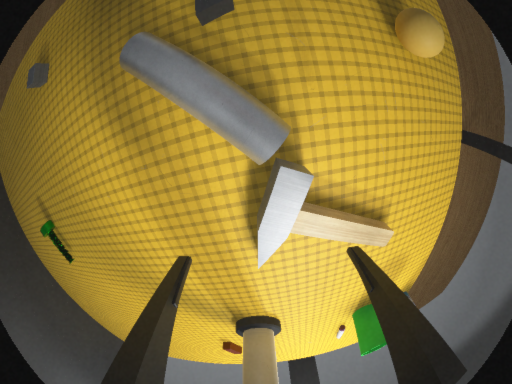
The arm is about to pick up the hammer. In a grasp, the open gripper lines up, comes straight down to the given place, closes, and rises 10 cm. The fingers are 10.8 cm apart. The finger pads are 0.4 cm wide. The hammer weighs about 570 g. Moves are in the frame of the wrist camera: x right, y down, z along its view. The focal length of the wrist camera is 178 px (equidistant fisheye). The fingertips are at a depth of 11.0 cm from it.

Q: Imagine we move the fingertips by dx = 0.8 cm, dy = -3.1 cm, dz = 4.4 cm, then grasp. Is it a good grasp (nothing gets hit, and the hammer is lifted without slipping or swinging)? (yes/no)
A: yes

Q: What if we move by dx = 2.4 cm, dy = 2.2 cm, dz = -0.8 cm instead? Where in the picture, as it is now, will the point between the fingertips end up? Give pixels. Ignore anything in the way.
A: [307, 290]

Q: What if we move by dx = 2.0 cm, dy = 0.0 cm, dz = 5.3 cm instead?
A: [288, 237]
